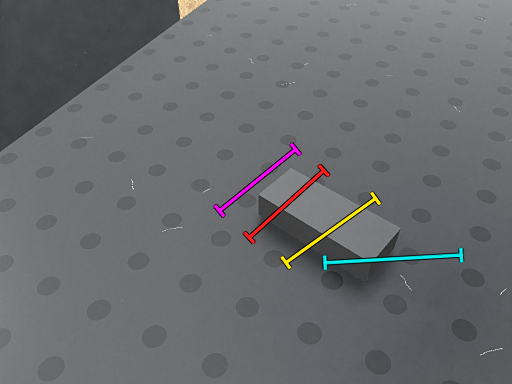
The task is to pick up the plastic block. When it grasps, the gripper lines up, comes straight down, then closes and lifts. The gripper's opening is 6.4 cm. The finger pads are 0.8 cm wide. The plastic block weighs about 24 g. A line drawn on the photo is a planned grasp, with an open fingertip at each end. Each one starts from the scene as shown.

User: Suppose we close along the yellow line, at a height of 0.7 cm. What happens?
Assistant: It's held firmly, and lifts cleanly.

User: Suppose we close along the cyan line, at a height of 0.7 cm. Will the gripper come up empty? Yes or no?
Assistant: Yes

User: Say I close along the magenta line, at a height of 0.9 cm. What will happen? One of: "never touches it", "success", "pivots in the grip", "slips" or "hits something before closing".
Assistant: never touches it
